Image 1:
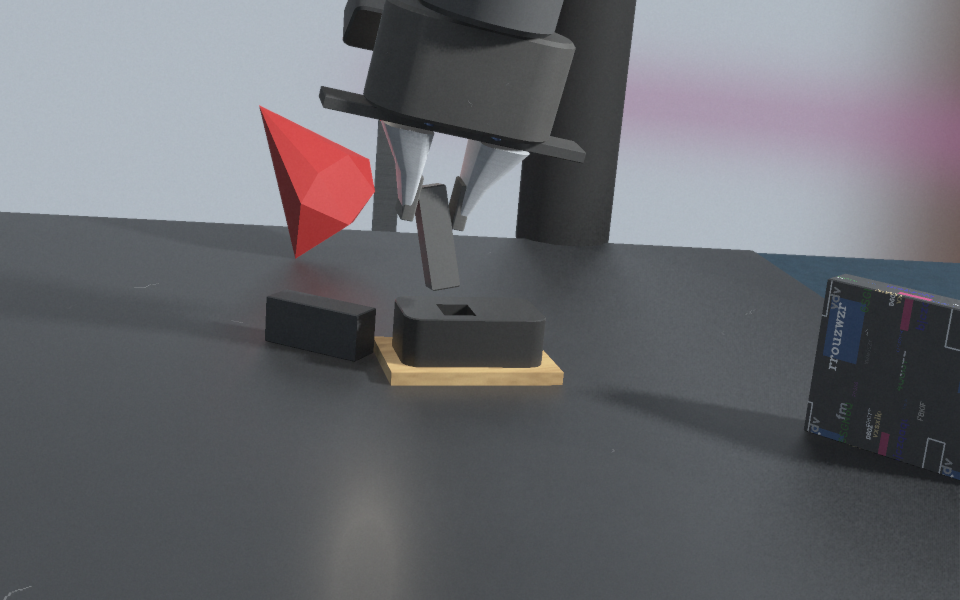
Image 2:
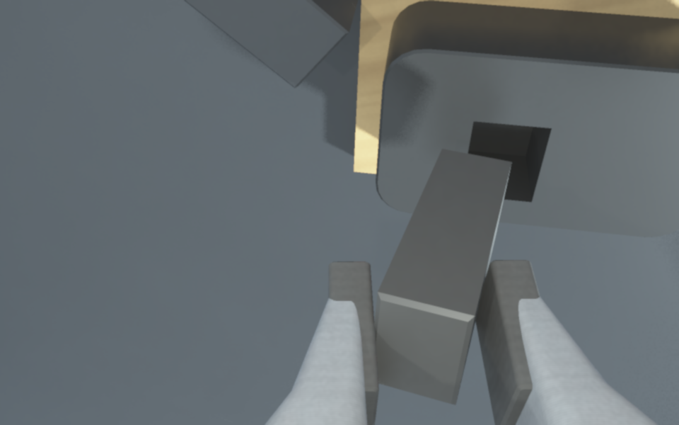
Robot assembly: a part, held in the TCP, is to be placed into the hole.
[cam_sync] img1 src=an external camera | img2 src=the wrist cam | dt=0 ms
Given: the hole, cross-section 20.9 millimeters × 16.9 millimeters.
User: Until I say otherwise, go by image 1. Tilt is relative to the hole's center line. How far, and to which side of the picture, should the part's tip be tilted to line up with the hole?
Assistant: 12.5° to the left

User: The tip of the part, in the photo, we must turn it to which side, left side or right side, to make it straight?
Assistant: left

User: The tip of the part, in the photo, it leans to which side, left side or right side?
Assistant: right

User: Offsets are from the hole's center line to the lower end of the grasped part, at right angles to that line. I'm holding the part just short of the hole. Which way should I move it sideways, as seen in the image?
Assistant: Right.

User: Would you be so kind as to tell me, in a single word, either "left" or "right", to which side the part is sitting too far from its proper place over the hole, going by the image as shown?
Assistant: left

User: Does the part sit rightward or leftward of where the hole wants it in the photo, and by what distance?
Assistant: Leftward, 7.7 mm

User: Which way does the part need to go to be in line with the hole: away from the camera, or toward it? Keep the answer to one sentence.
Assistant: It needs to go away from the camera.

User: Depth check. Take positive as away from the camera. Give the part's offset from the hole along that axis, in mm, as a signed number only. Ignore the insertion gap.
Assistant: -1.7

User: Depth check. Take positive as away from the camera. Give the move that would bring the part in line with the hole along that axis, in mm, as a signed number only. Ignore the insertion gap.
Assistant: +1.7

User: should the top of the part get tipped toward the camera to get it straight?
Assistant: yes

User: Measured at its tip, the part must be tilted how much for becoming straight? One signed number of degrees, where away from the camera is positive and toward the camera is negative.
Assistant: +5.8°
